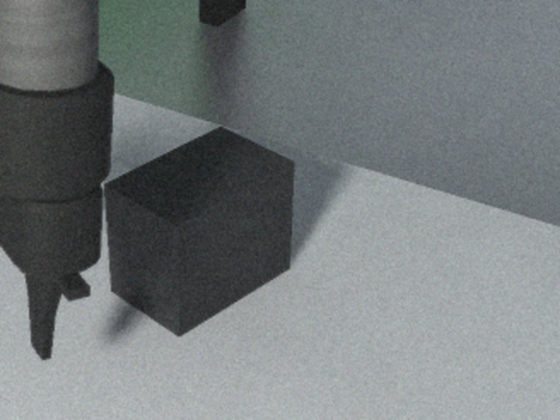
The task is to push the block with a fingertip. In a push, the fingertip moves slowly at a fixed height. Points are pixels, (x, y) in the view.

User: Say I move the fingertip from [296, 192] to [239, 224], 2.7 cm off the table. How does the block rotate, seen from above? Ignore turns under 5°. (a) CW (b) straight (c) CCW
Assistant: b
